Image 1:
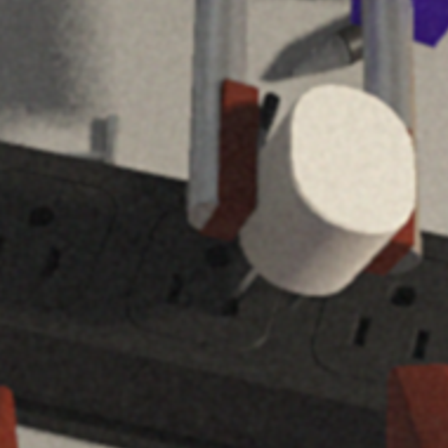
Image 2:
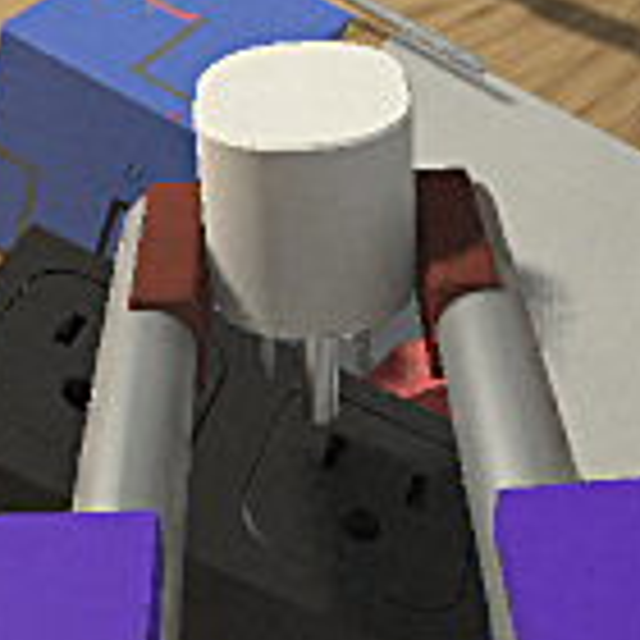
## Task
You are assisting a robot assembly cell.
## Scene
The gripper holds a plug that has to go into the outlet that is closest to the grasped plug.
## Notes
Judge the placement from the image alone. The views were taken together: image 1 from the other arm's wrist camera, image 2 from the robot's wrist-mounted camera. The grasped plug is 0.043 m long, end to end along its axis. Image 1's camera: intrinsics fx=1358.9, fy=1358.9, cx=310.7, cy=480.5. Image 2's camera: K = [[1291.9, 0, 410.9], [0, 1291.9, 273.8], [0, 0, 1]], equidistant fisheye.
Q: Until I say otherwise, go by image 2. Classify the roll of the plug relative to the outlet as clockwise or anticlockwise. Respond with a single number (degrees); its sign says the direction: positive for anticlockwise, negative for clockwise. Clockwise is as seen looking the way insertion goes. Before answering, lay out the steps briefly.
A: Across its leading end, its midline runs from (265, 390) to (372, 384)
Matched to the outlet, that would run from (267, 382) to (372, 393)
So it's rolled about 16° anticlockwise
So: 16

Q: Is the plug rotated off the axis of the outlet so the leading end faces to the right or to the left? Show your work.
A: Leading end at (319, 387)
30 mm back along its center line: (308, 186)
If it were straight, that would be at (408, 212)
The difference has a component of 100.3 px to the left
At about 8.34 px/mm, that's 100.3 / 8.34 = 12.0 mm
Its upper end leans asin(12.0 / 30) = 24° that way, so its leading end points to the right
So: right

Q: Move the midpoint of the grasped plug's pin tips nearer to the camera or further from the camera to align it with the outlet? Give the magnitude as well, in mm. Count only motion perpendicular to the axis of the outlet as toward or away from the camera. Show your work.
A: Image 2: leading end at (319, 387), outlet at (369, 494)
Image 1: leading end at (263, 268), outlet at (211, 276)
Let g be the gap along the axis, d the offset away from image 2's camera, and s the offset to the right in image 2
s ≈ -12.7 mm
In image 2 it looks 8.9 mm out along the axis: 0.74 g + 0.67 d + 0.03 s = 8.9
In image 1 it looks 0.8 mm out along the axis: 0.59 g - 0.73 d + 0.36 s = 0.8
Solving: g = 11.1 mm, d = 1.6 mm
So: nearer, 1.6 mm

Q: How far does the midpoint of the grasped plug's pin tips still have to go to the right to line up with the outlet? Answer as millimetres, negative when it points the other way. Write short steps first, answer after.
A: Leading end at (319, 387), outlet at (369, 494)
Gap along the axis ≈ 11.1 mm
Pushed straight in, it lands at (291, 443)
Its miss has a component of 93.1 px to the left
Scale that way ≈ 7.31 px/mm
Offset = 93.1 / 7.31 = 12.7 mm
So: 12.7
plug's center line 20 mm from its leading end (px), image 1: (302, 220)
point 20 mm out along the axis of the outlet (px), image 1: (206, 218)
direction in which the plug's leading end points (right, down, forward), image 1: [-0.41, 0.33, 0.85]
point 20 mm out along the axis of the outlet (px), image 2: (428, 393)
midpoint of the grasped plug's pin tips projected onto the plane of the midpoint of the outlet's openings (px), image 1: (264, 299)

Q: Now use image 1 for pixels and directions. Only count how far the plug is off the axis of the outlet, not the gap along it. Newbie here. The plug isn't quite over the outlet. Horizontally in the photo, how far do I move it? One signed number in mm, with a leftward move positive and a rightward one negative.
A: +11.0 mm
